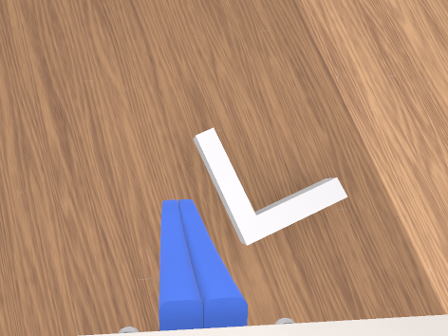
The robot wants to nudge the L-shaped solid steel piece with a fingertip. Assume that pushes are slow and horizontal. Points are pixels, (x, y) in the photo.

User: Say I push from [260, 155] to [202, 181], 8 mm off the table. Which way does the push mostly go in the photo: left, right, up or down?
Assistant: left

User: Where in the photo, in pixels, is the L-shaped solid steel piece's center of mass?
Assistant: [258, 193]

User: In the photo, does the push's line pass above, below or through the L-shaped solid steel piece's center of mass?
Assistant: Above it

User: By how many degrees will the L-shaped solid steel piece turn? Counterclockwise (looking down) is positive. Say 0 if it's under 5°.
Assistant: 25
